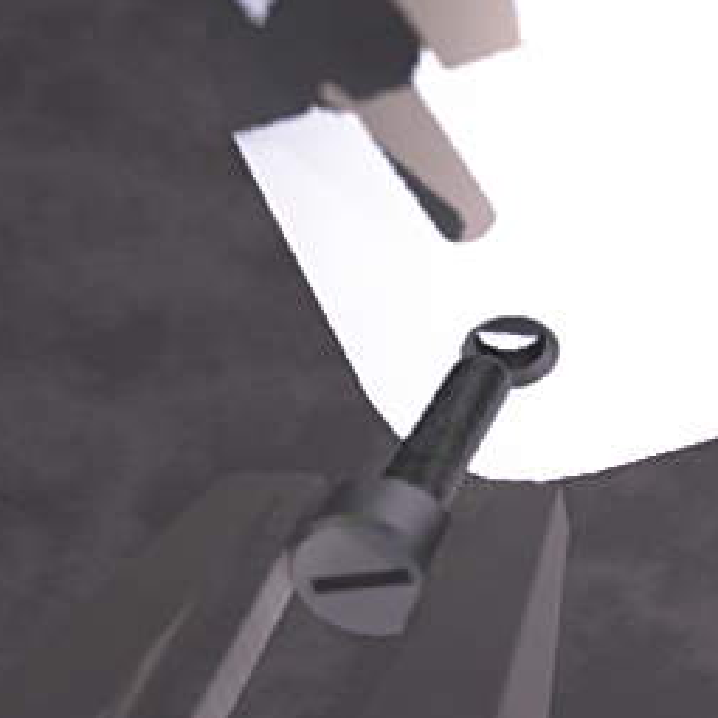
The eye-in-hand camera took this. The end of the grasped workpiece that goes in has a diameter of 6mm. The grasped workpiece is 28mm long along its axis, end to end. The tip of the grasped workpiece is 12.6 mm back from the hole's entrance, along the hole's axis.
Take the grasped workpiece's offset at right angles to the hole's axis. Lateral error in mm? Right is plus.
-2.6 mm
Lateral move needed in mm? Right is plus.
2.6 mm
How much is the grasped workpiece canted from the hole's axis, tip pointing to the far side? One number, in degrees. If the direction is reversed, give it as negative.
6
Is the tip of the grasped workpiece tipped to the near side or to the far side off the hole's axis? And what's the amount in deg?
far side, 6°
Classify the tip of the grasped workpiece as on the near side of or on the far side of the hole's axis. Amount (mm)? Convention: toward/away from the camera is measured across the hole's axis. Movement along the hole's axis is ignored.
near side, 7.1 mm
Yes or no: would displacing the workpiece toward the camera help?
No
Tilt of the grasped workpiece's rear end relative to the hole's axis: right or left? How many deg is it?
left, 17°
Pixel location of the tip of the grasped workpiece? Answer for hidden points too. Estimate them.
[481, 379]
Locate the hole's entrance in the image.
[510, 352]
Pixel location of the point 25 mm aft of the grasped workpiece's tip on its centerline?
[374, 558]
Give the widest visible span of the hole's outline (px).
73 px
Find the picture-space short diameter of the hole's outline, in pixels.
54 px
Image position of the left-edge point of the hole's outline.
[473, 353]
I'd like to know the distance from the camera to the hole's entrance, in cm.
16.7 cm
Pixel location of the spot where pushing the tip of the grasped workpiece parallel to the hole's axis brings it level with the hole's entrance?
[482, 296]
